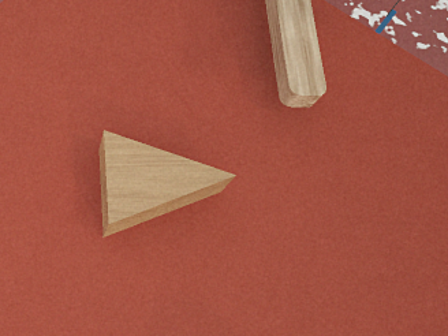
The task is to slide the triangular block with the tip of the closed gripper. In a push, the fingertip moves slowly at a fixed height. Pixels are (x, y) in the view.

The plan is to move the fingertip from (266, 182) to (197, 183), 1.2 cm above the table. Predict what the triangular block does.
It slides along with almost no turn.

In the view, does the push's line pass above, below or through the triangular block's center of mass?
Through it

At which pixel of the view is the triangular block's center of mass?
(145, 184)

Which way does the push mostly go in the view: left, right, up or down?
left
